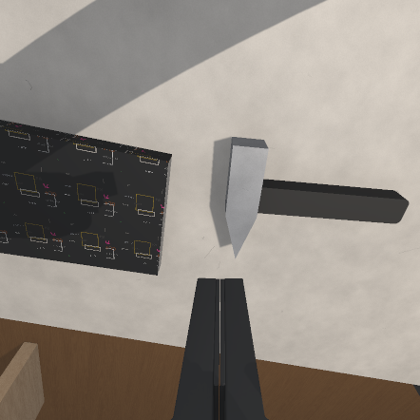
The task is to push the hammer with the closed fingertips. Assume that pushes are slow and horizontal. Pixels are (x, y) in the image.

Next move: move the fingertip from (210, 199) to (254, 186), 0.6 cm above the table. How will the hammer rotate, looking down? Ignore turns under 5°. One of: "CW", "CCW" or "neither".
neither
